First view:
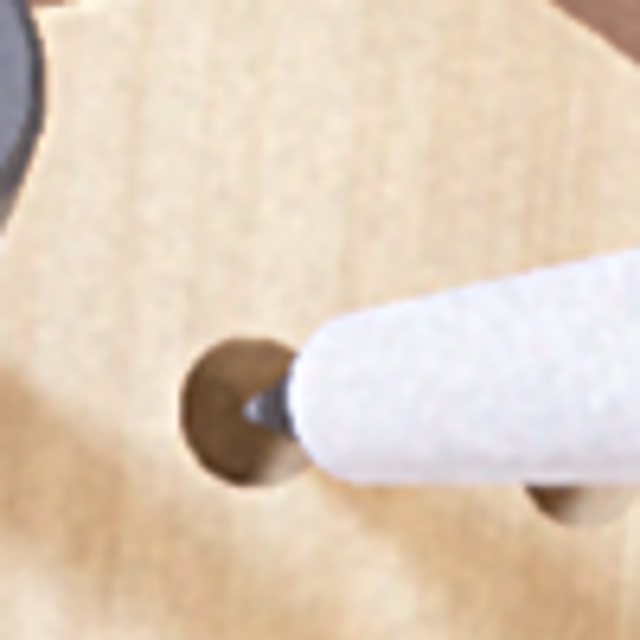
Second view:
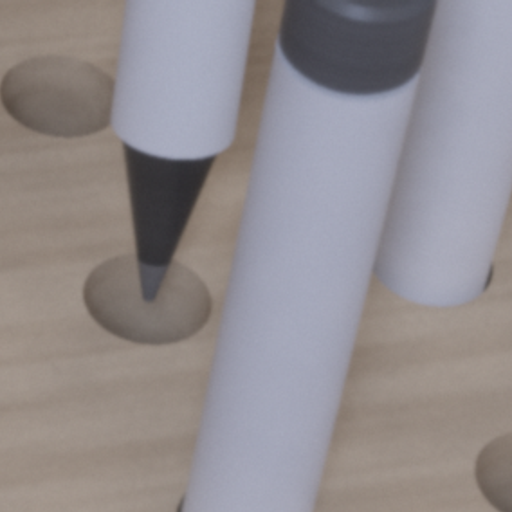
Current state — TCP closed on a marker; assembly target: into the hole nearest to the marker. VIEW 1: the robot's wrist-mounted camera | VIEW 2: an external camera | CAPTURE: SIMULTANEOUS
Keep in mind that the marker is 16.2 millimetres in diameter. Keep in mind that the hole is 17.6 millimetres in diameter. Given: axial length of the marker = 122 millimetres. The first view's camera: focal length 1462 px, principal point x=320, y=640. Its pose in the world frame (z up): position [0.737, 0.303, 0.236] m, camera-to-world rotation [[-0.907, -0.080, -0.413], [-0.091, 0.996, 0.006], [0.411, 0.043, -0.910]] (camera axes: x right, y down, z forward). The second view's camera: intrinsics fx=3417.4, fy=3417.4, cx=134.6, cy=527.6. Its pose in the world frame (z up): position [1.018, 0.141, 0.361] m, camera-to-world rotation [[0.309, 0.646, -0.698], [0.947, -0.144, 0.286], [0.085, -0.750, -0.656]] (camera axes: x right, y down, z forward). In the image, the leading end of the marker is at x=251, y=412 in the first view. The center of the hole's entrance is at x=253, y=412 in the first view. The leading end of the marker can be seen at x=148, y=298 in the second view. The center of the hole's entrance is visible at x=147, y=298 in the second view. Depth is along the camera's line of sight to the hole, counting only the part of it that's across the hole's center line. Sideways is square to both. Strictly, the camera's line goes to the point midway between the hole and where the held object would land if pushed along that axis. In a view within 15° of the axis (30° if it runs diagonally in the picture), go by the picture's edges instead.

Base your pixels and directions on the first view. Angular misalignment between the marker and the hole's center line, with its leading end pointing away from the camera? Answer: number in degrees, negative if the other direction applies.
-7

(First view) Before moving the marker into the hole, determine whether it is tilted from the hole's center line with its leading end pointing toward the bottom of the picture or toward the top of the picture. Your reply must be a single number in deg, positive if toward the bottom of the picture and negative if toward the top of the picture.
-7

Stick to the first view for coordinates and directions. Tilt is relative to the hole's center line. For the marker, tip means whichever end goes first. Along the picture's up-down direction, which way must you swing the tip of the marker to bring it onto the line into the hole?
Downward

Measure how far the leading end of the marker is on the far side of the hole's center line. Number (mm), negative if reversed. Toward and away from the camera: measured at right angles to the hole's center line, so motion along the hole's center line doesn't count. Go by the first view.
-0.3

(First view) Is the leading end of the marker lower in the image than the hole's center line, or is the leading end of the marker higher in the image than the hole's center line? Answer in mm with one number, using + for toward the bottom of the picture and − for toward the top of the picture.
-0.2
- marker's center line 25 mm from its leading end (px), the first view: x=356, y=400
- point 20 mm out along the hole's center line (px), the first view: x=303, y=389
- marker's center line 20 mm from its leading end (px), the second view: x=166, y=172
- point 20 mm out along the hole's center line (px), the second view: x=166, y=189
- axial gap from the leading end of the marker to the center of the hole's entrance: 0.3 mm
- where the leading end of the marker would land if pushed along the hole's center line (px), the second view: x=148, y=300
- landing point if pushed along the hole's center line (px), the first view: x=251, y=412
